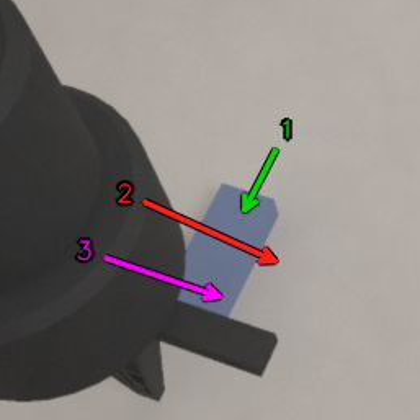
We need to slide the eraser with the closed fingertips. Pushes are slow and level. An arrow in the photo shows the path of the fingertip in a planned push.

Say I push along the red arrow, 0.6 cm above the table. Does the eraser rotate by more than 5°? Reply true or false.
true
